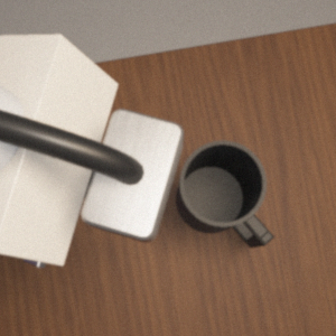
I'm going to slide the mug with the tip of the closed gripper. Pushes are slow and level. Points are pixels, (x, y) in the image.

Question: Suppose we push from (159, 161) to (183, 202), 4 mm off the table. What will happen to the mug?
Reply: It slides, and turns counterclockwise by about 15° (seen from above).
